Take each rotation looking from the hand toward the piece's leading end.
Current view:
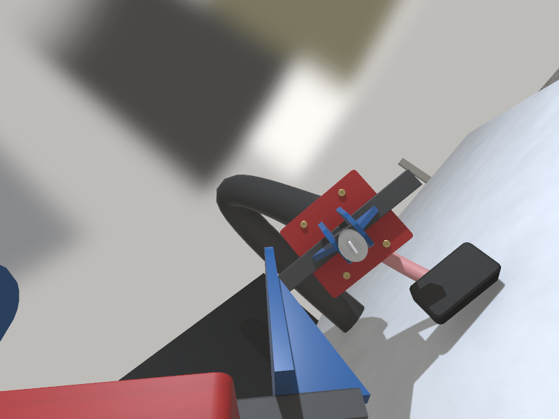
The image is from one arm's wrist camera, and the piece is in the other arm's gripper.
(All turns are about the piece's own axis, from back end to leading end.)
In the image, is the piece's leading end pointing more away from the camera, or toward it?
toward
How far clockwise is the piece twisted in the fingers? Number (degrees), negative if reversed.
-5
